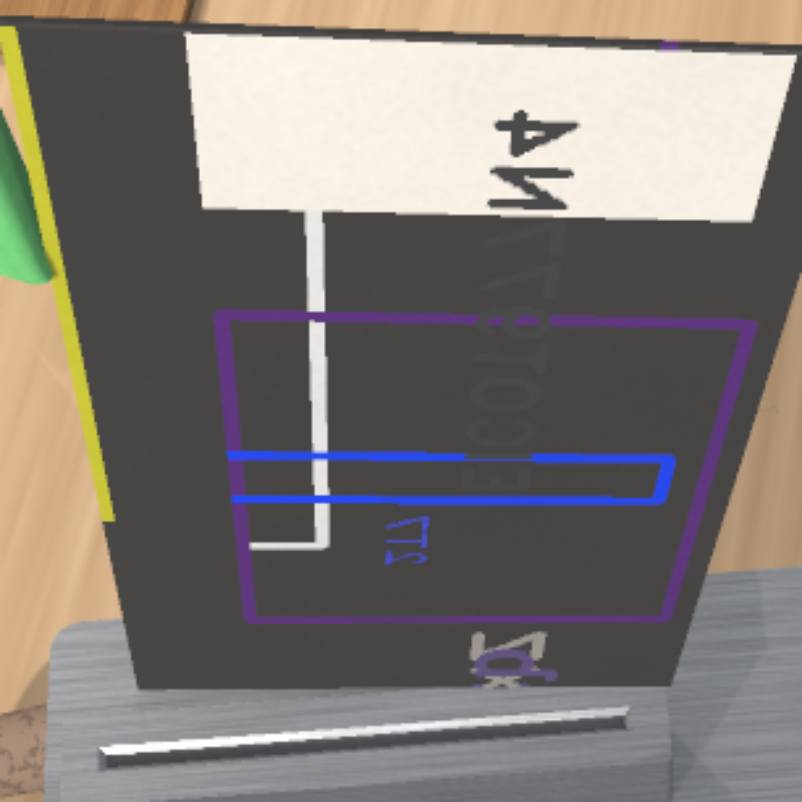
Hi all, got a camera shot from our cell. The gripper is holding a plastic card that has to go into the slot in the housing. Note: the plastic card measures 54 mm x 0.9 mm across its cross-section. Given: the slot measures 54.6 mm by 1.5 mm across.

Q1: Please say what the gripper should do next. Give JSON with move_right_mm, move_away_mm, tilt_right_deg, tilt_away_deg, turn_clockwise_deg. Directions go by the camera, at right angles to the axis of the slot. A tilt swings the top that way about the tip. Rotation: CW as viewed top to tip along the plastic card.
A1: {"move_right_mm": -6.0, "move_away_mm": -1.1, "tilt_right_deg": -8, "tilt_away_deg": 2, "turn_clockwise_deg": 0}

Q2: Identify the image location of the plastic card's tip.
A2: (409, 685)

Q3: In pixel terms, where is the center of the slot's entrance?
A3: (364, 738)

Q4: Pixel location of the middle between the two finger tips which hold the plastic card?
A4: (449, 223)

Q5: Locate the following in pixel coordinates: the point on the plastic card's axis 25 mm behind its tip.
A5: (416, 555)

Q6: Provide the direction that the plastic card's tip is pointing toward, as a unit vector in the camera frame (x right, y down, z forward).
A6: [-0.12, 0.40, 0.91]

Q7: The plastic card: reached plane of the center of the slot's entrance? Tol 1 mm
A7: no

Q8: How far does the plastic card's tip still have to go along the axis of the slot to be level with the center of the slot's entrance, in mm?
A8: 6.6 mm

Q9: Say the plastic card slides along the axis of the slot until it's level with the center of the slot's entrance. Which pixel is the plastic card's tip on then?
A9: (417, 713)

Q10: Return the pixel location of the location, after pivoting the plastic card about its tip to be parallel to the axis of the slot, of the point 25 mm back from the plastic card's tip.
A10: (375, 558)
